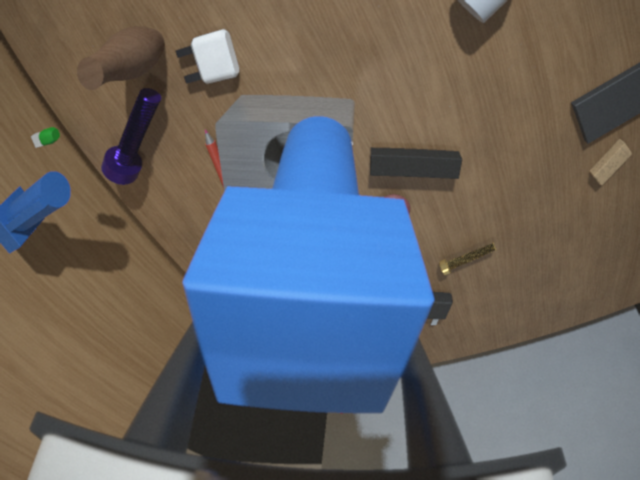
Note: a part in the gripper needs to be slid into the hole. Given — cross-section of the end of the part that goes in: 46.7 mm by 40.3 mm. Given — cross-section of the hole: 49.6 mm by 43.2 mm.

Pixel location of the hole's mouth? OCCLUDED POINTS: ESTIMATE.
(294, 162)

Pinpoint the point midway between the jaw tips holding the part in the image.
(305, 331)

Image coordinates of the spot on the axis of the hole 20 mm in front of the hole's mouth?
(289, 177)

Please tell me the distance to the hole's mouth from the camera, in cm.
24.2 cm

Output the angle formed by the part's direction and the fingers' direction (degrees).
0°

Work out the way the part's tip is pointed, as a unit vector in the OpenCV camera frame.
[0.03, -0.60, 0.80]

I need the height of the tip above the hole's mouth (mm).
12 mm

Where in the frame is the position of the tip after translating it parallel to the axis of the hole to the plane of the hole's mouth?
(321, 139)

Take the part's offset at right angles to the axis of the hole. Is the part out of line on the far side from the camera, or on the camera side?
On the camera side, 22 mm.

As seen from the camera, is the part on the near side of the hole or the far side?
near

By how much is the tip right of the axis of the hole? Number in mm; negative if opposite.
+12

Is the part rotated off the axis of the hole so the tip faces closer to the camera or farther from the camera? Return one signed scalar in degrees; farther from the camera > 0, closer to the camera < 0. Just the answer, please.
+5

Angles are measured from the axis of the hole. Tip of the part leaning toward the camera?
No

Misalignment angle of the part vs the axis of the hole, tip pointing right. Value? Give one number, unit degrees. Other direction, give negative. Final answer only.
-3

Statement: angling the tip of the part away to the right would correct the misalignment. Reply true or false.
true

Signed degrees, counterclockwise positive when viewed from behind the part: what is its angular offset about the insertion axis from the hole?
-2

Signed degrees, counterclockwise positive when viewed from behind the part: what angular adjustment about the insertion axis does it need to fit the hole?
+2
